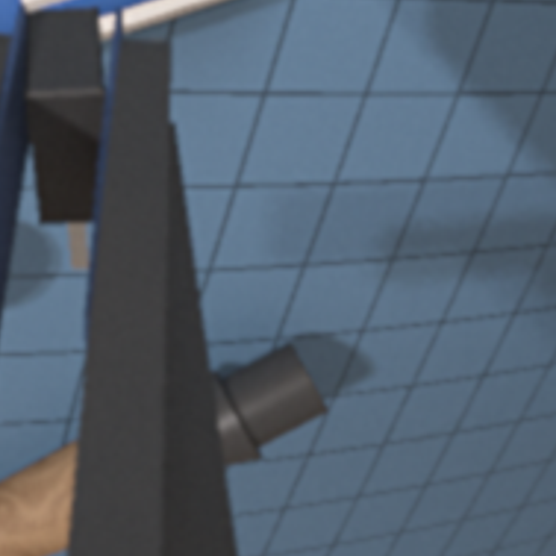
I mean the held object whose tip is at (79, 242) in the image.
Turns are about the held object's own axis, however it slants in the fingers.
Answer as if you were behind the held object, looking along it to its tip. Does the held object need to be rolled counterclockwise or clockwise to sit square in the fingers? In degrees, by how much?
7° clockwise
